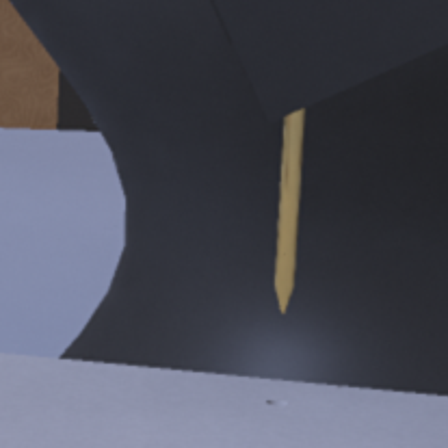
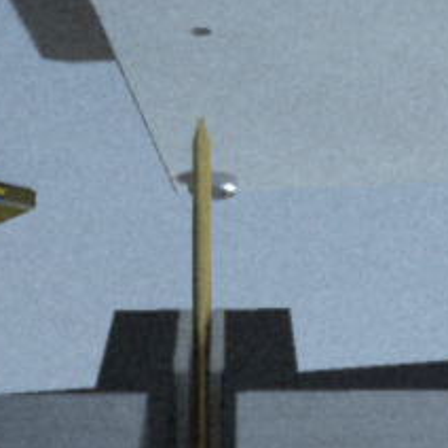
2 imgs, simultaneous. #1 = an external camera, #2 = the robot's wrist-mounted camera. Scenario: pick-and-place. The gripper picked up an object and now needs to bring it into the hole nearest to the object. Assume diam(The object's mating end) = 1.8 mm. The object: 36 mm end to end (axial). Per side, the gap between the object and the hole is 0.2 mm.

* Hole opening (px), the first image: (277, 402)
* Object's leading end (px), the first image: (282, 312)
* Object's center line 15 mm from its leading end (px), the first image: (292, 155)
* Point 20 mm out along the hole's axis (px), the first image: (290, 195)
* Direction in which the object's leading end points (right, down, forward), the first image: [-0.03, 0.98, 0.18]
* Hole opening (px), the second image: (200, 31)
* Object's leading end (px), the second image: (201, 116)
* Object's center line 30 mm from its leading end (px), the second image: (202, 425)
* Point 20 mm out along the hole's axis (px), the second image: (201, 228)
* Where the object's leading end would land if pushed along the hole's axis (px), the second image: (200, 31)
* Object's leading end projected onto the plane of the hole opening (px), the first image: (277, 402)
